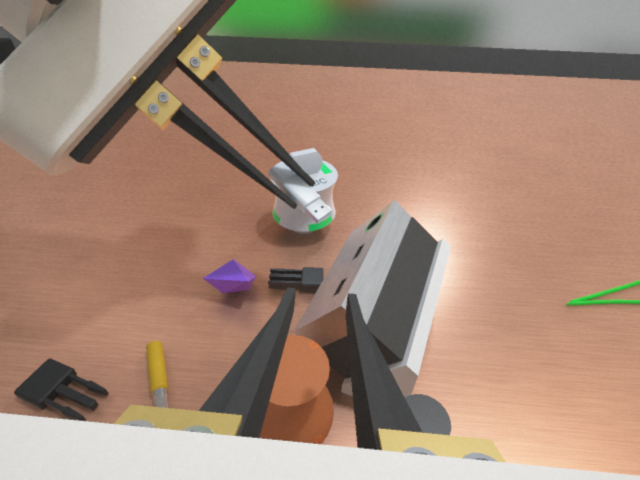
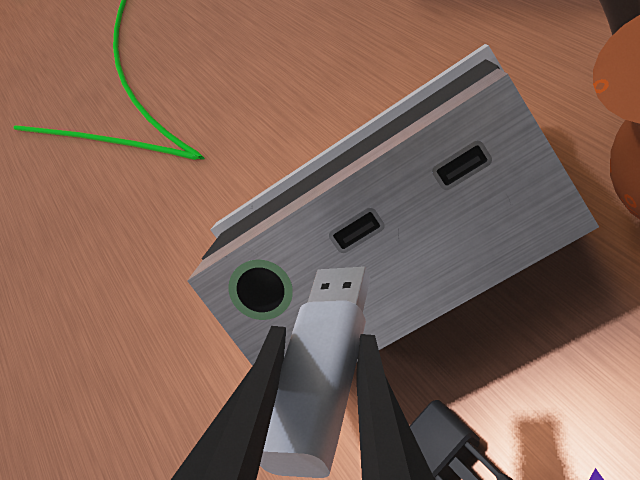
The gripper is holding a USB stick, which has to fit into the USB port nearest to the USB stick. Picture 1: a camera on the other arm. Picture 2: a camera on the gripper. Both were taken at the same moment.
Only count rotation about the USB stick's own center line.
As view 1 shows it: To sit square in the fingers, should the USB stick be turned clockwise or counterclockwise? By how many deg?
counterclockwise, 22°
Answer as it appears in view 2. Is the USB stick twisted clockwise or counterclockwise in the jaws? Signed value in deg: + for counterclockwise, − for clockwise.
22
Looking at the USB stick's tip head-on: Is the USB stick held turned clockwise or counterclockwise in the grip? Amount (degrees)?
clockwise, 22°
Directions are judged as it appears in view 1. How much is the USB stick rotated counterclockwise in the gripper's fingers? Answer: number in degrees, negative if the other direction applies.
-22
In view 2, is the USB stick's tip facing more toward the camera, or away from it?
away
